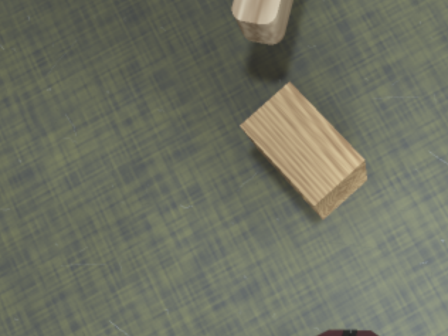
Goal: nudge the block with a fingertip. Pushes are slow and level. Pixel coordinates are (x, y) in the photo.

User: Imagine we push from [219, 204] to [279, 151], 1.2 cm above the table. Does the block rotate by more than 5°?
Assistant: Yes.
